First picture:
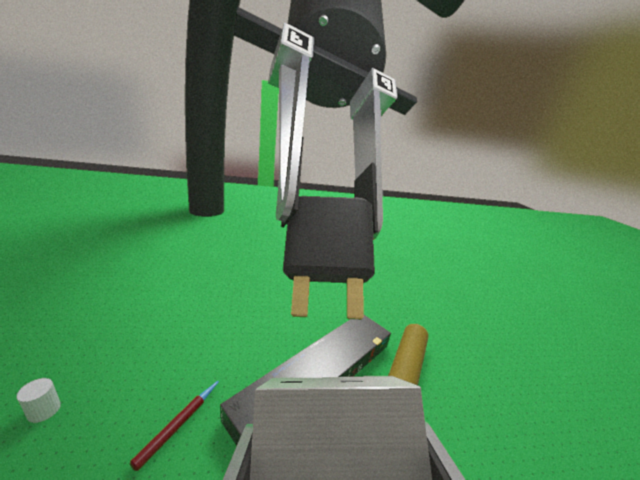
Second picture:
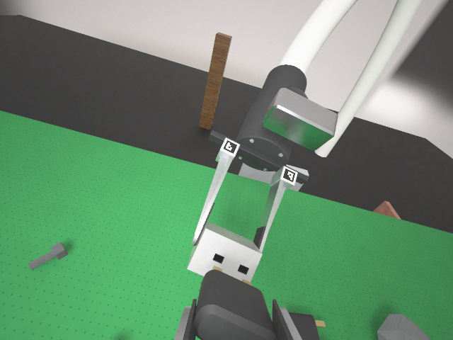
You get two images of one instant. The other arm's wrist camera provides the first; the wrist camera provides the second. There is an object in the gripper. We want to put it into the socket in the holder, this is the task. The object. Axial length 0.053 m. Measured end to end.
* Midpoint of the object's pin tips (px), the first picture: (327, 317)
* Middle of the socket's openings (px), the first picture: (321, 381)
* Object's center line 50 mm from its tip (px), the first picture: (330, 209)
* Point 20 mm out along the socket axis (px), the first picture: (320, 324)
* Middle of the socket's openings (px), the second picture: (230, 264)
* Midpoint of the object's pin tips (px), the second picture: (231, 276)
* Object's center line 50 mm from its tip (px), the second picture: (235, 334)
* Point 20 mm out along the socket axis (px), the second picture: (234, 275)
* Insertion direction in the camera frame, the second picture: [-0.09, 0.06, 0.99]
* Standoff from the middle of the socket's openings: 23 mm
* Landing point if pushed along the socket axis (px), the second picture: (227, 263)
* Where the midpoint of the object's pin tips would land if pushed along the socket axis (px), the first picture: (328, 381)
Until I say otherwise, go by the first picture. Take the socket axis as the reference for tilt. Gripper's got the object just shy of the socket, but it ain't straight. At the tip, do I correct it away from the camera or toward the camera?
Away
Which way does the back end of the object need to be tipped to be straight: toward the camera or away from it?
The back end needs to be tipped toward the camera.
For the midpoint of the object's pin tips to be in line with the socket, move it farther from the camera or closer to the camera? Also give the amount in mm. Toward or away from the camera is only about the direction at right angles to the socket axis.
0 mm
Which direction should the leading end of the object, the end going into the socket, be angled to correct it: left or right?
right
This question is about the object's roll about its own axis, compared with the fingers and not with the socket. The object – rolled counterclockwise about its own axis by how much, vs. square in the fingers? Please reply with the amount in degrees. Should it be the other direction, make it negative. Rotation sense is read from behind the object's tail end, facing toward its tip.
-24
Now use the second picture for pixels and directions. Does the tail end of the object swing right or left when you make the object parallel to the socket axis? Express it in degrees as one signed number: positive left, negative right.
-5
